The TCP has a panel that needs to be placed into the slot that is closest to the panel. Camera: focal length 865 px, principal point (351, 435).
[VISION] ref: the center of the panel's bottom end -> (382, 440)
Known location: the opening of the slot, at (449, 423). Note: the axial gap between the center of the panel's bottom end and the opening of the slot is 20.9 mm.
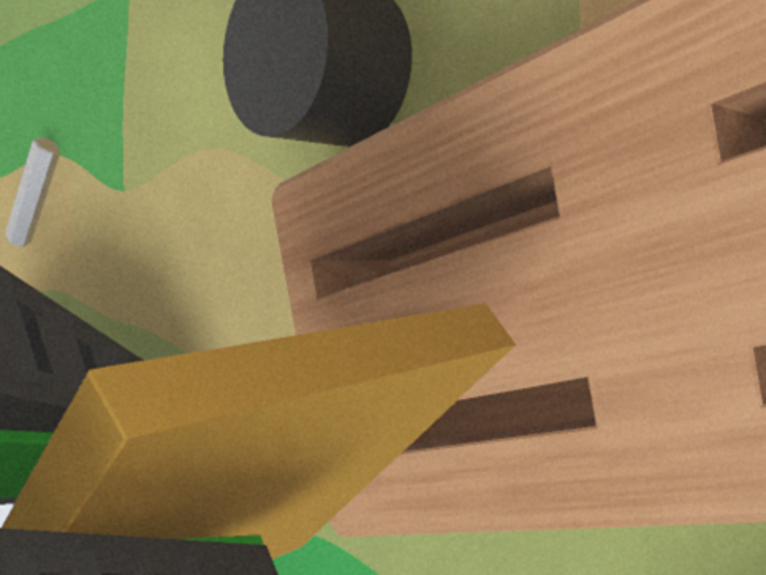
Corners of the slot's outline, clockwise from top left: (337, 421), (586, 377), (594, 426), (344, 459)
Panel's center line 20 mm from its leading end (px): (269, 477)
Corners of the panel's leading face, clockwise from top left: (486, 302), (517, 344), (302, 546), (282, 512)
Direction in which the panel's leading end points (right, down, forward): [0.66, -0.20, 0.72]
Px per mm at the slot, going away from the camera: 5.1
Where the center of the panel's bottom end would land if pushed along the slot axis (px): (481, 419)

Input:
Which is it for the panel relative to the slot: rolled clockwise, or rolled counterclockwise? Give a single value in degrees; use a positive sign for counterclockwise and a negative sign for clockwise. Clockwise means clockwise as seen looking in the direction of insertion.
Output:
+27

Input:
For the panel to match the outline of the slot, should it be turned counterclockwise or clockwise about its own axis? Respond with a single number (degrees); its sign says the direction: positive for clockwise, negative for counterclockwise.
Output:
+27

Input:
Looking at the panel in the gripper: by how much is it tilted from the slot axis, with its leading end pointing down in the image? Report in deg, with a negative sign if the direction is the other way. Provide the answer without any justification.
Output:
-4

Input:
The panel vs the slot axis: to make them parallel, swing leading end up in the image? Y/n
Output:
No

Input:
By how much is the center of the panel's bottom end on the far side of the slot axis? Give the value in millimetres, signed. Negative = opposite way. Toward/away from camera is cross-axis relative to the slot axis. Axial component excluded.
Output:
-6.0

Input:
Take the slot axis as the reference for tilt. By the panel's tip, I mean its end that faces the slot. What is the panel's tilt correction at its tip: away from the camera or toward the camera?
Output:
The tip needs 2° toward the camera.
